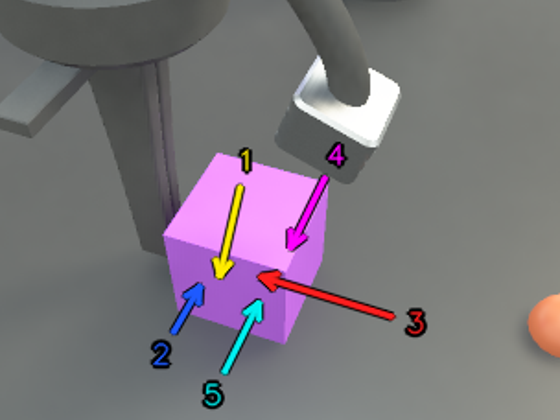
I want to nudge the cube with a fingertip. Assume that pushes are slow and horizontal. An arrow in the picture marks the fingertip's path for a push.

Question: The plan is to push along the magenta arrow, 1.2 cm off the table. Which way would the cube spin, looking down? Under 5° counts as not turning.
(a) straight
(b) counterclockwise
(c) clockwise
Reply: c
